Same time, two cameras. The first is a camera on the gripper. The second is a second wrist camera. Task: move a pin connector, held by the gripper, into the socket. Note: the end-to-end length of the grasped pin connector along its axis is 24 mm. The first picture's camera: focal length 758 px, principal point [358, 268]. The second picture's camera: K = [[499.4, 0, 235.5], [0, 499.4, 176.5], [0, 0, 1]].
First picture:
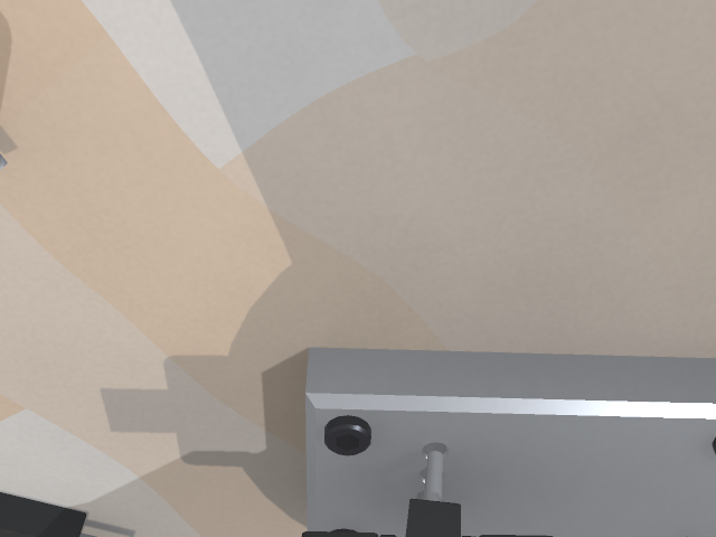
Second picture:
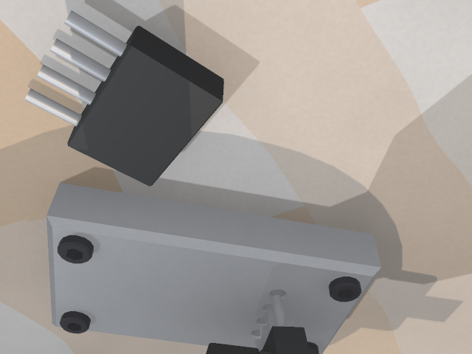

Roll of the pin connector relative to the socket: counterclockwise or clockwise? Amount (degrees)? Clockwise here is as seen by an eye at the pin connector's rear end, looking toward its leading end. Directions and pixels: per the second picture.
Counterclockwise, 1°
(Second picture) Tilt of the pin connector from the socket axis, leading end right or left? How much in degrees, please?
Left, 7°
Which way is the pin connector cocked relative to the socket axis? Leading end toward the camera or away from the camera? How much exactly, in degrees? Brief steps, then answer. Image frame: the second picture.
If it were straight, the pin connector would be seen about 59° from end-on
It's seen about 57° from end-on
Its rear end leans 59 - 57 = 2° toward the camera, so its leading end points away from the camera
Answer: Away, 2°
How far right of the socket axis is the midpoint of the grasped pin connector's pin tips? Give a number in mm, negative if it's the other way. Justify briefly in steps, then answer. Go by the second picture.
Leading end at [267, 320], socket at [267, 315]
Gap along the axis ≈ 0.8 mm
Pushed straight in, it lands at [267, 317]
Its miss has a component of 0.9 px left
Scale that way ≈ 4.82 px/mm
Offset = 0.9 / 4.82 = 0.2 mm
Answer: -0.2
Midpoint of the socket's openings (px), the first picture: [429, 486]
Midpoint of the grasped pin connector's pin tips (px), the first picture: [430, 488]
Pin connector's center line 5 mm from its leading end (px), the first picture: [429, 521]
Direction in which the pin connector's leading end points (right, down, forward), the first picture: [0.11, -0.66, 0.75]
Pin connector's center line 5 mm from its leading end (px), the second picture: [270, 342]
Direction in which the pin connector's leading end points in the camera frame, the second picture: [-0.10, -0.64, 0.76]
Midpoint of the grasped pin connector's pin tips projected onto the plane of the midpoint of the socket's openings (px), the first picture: [430, 483]
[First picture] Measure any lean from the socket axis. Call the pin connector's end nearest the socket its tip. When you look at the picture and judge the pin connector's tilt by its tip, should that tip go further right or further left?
The tip should go further left.
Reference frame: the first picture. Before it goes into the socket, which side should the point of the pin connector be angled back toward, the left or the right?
It should be angled back toward the left.
